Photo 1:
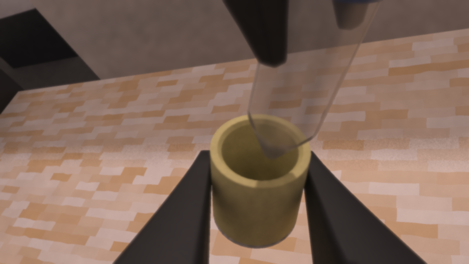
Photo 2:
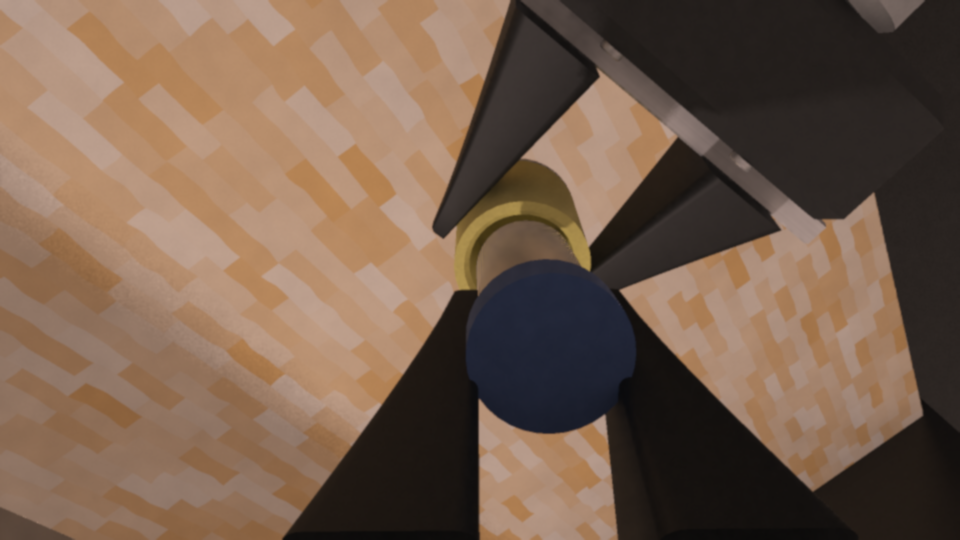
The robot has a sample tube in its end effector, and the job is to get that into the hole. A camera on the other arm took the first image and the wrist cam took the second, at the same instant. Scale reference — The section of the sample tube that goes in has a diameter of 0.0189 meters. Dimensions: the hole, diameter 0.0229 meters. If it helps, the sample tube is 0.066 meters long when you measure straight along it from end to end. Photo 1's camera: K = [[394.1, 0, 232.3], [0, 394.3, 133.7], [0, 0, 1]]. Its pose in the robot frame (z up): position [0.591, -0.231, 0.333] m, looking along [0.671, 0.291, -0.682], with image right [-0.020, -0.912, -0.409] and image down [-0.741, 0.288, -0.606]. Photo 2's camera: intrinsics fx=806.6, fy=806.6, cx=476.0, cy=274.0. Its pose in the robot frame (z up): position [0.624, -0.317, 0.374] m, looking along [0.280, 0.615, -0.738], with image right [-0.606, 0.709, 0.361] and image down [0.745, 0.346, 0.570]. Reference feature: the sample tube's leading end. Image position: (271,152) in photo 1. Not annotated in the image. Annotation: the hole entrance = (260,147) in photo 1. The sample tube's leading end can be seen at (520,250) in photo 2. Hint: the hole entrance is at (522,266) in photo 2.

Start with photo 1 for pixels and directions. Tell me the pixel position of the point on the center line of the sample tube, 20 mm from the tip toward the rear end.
(287,107)
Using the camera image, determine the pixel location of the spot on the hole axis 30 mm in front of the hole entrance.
(267,61)
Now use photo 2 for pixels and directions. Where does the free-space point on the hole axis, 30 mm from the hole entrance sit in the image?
(530,332)
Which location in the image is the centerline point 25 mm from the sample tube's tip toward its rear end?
(528,279)
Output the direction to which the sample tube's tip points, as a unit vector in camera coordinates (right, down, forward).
[-0.01, -0.24, 0.97]
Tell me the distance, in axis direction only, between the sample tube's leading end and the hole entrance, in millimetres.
1
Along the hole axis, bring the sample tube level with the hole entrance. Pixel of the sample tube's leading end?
(519,248)
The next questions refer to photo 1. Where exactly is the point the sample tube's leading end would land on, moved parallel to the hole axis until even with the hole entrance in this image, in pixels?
(271,154)
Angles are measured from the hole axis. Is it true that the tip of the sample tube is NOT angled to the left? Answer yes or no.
no
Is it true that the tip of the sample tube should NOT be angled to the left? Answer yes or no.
yes
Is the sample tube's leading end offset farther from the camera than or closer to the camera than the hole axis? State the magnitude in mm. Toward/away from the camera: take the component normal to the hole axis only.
2 mm closer
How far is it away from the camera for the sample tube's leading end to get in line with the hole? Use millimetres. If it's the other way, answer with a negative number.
2
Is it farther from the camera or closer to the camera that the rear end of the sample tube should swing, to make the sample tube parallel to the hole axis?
farther
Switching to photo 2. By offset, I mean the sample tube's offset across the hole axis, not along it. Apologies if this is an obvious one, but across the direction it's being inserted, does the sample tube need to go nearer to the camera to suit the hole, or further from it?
further
